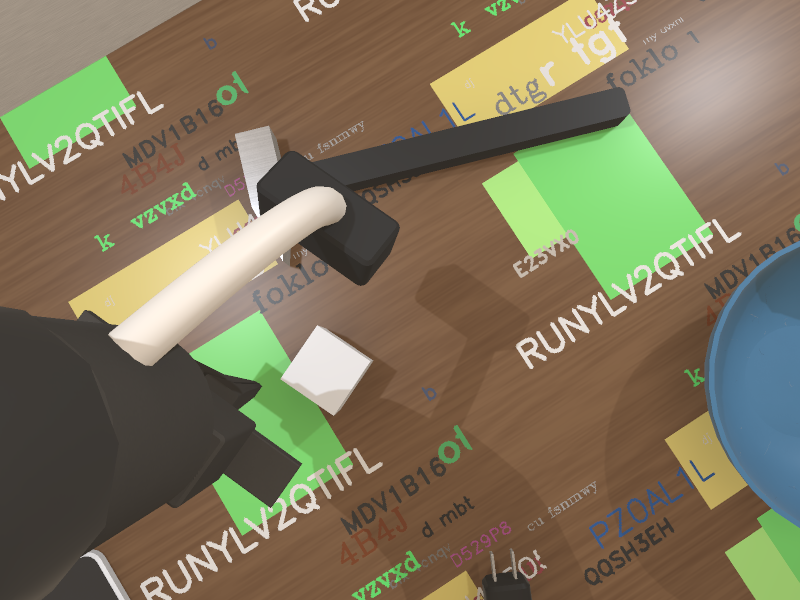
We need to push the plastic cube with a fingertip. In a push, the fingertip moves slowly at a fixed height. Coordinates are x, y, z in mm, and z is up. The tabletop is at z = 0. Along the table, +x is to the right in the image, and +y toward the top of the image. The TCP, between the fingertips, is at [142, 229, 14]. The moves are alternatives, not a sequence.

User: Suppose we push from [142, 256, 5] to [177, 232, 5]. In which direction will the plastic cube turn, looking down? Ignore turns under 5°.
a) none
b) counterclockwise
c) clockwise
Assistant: b

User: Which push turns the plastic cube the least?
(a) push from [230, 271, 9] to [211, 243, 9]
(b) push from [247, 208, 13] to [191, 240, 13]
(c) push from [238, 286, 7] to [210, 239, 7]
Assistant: (b)

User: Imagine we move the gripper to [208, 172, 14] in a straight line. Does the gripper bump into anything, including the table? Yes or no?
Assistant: No

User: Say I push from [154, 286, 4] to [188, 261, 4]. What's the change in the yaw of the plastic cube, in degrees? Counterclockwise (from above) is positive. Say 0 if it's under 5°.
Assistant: -15

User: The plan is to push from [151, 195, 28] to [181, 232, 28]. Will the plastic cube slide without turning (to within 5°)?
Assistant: Yes.

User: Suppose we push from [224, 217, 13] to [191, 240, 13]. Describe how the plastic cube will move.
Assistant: It slides along with almost no turn.
